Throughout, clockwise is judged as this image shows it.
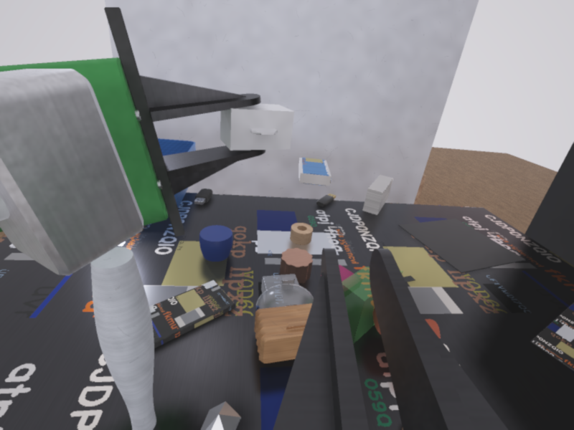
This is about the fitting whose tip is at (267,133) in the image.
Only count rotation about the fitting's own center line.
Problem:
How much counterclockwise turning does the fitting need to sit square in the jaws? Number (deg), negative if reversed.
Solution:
10
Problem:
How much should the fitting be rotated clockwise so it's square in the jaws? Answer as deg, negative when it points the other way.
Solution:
-10
